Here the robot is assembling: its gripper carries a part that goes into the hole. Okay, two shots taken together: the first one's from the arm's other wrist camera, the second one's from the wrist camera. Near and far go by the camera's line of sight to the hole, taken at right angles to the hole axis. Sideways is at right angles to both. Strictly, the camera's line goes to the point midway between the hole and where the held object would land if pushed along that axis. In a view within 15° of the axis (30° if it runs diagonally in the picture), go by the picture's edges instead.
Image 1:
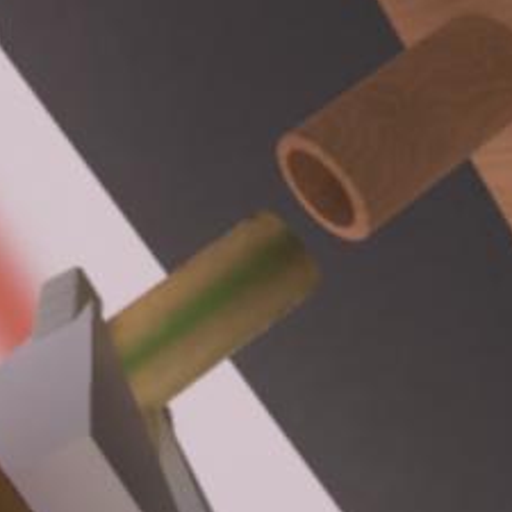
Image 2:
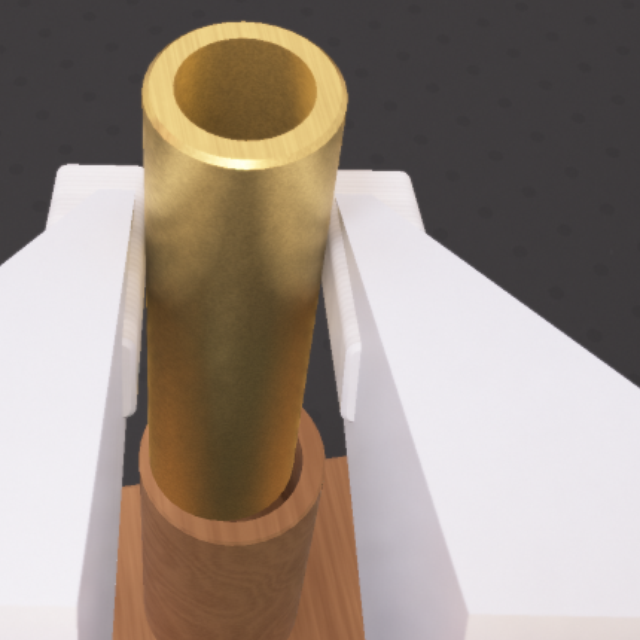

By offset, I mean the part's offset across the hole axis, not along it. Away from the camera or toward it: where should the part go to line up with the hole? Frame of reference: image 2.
Away from it
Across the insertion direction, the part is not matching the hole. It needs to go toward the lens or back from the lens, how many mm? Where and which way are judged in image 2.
Back from the lens, 8.3 mm.
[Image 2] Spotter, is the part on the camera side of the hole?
Yes
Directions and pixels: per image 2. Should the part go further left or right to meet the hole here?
right
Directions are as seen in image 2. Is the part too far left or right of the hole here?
left
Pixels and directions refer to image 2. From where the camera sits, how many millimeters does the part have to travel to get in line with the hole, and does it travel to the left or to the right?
1.5 mm, to the right
